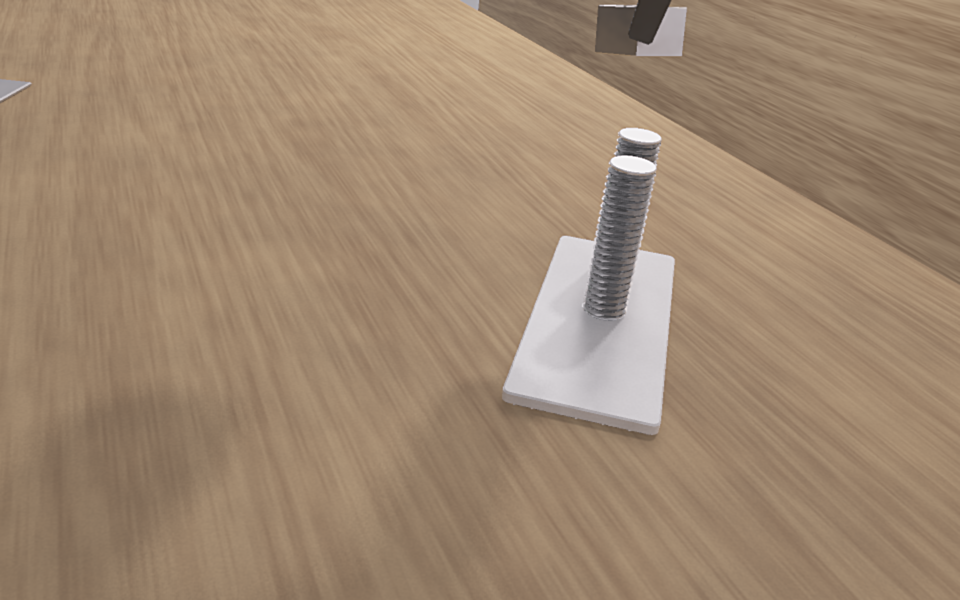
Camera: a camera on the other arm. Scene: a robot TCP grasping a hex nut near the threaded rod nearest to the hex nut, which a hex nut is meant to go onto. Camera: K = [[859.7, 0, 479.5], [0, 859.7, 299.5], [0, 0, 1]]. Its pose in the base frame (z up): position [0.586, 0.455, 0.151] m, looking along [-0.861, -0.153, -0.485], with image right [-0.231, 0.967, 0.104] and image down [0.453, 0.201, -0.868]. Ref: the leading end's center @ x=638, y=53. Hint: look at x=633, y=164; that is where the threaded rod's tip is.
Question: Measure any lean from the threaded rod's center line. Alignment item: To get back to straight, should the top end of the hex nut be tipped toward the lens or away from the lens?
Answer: The top end should be tipped 8° toward the lens.

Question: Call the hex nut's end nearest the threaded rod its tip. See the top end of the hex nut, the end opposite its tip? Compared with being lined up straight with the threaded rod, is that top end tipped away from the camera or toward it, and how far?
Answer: Away from the camera, 8 degrees.

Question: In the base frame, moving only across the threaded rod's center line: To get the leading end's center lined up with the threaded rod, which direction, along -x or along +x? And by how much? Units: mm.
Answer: 0.3 mm -x

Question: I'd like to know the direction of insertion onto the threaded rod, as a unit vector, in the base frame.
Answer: [0.00, 0.00, -1.00]

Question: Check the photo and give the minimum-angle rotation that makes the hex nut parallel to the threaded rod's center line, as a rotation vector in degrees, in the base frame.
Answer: [-6, 8, 0]

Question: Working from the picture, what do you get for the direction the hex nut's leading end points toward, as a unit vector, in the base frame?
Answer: [0.14, 0.11, -0.98]

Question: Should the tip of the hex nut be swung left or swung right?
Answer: It should be swung left.

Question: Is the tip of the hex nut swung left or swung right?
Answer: It's swung right.
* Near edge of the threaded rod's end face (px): x=632, y=171
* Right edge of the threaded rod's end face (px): x=655, y=167
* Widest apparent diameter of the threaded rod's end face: 45 px
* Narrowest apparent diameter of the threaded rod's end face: 14 px
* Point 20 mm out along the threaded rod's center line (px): x=645, y=103

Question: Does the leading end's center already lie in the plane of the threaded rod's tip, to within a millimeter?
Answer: No
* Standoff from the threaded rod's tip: 35.0 mm
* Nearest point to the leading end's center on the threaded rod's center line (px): x=655, y=55
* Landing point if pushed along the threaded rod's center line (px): x=618, y=161
